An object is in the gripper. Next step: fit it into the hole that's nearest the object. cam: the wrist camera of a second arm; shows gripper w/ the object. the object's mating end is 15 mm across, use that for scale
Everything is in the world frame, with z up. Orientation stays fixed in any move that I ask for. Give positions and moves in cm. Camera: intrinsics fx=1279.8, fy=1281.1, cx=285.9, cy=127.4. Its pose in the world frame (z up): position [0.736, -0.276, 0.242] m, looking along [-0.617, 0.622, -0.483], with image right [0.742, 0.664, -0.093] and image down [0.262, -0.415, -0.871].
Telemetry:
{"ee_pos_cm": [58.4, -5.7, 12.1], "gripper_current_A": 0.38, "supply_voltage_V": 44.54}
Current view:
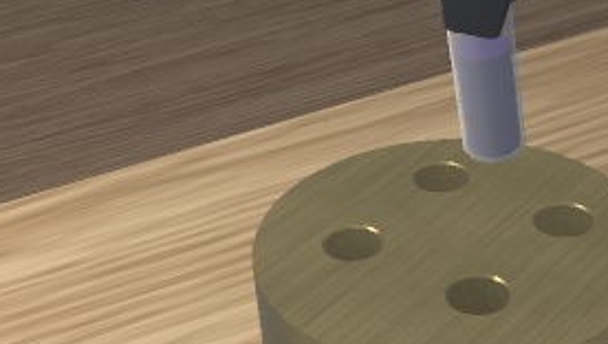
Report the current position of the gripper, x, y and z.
[58.4, -5.7, 12.1]
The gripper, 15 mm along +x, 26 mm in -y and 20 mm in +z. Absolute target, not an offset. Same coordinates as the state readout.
[59.9, -8.3, 14.1]
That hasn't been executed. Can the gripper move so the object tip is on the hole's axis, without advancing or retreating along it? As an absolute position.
[58.1, -6.1, 12.1]
